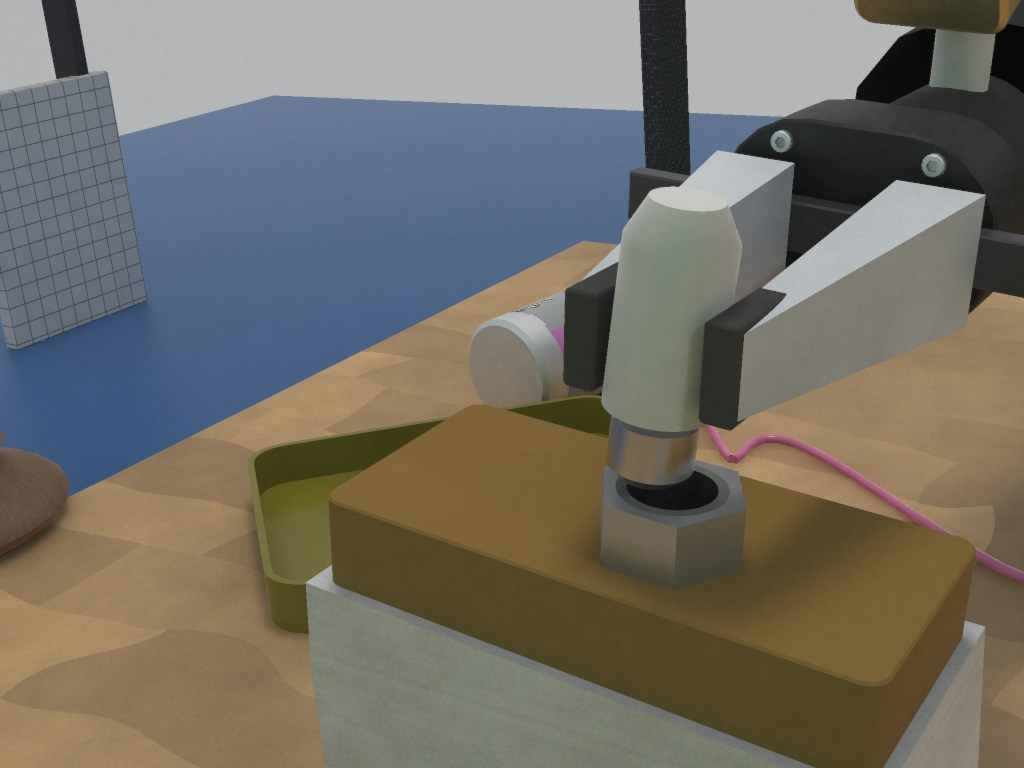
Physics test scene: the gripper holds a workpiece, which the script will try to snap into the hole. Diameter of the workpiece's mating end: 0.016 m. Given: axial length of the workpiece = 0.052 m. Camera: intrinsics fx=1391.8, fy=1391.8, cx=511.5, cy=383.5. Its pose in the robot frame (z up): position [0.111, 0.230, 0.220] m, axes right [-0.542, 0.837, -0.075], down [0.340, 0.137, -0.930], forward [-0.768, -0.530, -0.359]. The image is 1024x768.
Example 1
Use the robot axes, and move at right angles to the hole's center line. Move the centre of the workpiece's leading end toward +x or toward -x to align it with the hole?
-x

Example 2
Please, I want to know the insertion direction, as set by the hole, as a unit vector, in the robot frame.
[0.00, -0.09, -1.00]

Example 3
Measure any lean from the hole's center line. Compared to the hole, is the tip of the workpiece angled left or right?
Left.

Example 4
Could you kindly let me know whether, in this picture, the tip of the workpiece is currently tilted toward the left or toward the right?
The tip is tilted toward the left.

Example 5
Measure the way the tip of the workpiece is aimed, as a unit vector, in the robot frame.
[0.03, -0.17, -0.98]

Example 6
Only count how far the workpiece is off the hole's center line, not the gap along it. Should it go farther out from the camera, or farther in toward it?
Farther in toward the camera, 1.1 mm.
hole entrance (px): (672, 488)
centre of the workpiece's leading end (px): (647, 474)
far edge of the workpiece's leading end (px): (648, 460)
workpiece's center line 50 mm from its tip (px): (686, 212)
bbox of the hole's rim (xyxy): [626, 467, 718, 510]
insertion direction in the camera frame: [0.00, 0.91, 0.41]
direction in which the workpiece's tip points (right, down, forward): [-0.09, 0.90, 0.42]
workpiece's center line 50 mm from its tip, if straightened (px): (661, 209)
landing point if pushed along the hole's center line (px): (647, 483)
